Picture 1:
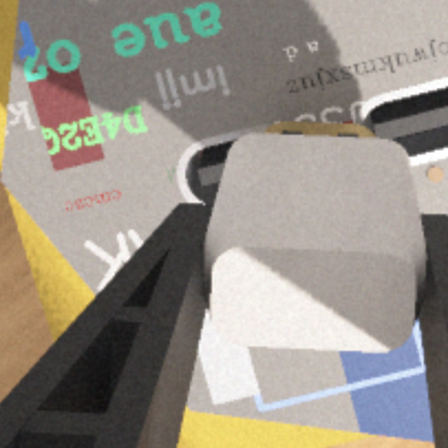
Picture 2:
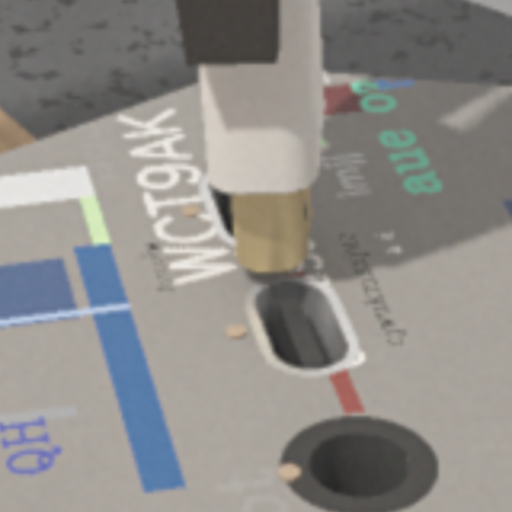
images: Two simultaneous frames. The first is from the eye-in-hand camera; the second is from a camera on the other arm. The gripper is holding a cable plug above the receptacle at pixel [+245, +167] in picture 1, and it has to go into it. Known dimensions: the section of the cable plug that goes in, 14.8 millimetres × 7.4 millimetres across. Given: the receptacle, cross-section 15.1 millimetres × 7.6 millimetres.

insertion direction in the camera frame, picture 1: [-0.01, -0.19, 0.98]
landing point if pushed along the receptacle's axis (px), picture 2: x=274, y=252
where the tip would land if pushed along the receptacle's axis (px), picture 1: x=319, y=146
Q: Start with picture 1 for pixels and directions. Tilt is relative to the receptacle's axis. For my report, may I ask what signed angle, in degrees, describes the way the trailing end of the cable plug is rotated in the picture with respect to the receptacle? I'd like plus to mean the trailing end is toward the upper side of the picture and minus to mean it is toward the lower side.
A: -4°
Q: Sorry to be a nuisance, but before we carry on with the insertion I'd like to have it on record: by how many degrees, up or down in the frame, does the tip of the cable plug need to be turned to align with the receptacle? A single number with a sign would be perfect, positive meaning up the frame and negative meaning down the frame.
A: -4°
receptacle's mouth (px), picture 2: x=251, y=205
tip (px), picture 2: x=274, y=235
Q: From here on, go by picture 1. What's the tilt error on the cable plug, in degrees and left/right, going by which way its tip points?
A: 2° right
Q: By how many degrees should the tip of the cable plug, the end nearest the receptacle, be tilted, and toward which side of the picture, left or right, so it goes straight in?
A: 2° to the left
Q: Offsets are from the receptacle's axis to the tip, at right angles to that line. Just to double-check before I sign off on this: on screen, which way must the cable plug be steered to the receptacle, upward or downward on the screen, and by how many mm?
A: Downward, 2.7 mm
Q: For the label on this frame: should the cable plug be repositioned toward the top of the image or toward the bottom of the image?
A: Bottom
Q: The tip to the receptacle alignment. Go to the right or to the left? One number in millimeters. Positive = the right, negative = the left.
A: -9.0
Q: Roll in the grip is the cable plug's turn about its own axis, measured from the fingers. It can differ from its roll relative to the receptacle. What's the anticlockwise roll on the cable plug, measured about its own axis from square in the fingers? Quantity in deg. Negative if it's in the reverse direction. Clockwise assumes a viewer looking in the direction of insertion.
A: 0
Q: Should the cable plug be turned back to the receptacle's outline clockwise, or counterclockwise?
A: counterclockwise
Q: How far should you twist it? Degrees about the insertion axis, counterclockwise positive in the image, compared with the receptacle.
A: +17
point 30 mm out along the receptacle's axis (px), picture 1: x=235, y=245
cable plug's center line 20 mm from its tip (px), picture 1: x=317, y=209
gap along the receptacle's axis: 2.2 mm
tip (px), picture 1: x=319, y=151
